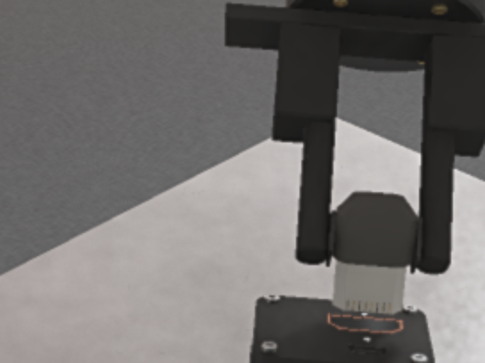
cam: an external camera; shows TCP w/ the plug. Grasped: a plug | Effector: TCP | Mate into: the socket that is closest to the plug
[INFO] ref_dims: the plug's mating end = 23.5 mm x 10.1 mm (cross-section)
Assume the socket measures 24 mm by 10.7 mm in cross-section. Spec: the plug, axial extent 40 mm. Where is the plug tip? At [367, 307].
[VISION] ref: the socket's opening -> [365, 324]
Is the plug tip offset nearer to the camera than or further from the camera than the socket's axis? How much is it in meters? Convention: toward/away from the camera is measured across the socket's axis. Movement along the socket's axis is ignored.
0.0003 m further

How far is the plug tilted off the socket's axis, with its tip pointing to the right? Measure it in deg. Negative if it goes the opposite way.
0
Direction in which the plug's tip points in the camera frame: [-0.08, 0.96, 0.29]
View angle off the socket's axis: 68 degrees
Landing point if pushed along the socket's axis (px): [365, 323]
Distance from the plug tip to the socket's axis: 0.0003 m
